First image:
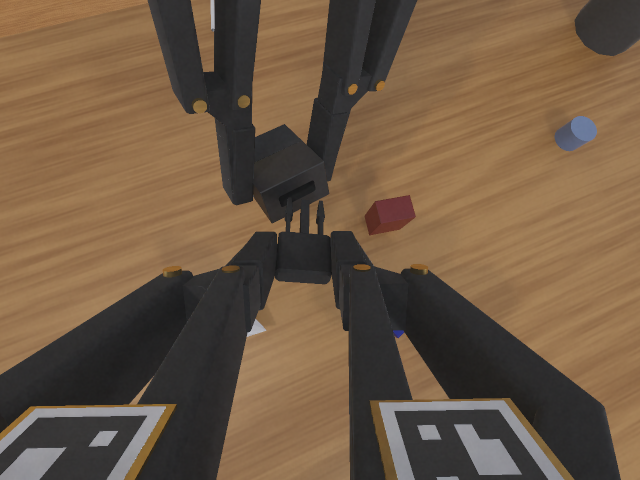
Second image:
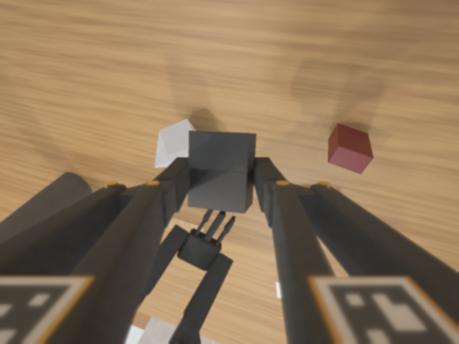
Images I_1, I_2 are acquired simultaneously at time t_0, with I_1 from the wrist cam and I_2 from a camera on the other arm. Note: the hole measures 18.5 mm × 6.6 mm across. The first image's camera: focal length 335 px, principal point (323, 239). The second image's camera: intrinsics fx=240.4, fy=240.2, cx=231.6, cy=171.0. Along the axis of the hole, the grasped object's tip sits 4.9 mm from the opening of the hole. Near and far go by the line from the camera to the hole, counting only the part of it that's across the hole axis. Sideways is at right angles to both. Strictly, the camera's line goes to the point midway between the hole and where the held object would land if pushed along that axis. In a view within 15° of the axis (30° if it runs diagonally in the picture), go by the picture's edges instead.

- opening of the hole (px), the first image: (297, 193)
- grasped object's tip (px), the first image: (304, 203)
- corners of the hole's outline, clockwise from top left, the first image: (278, 197), (313, 179), (316, 190), (281, 207)
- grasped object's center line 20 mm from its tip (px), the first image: (304, 237)
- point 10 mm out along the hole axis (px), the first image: (307, 205)
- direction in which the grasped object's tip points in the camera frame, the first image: [-0.02, -0.79, 0.62]
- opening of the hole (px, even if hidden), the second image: (221, 205)
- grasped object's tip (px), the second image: (223, 212)
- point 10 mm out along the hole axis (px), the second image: (220, 222)
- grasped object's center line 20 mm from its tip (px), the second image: (207, 237)
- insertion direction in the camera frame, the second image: [0.04, -0.99, -0.15]
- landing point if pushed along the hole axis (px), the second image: (223, 204)
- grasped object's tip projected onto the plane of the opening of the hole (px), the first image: (299, 197)
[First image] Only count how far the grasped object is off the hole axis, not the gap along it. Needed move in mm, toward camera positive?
2.7 mm
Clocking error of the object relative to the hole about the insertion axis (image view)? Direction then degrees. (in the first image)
CW 17 deg
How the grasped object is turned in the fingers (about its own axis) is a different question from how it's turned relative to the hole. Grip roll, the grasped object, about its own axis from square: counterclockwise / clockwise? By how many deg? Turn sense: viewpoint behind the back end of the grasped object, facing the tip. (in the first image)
9° clockwise
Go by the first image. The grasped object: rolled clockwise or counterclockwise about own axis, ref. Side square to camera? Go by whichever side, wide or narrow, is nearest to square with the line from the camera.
clockwise
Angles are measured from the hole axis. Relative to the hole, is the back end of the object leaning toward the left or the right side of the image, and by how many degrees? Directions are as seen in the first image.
Toward the left side, 29 degrees
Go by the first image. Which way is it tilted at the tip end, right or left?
right
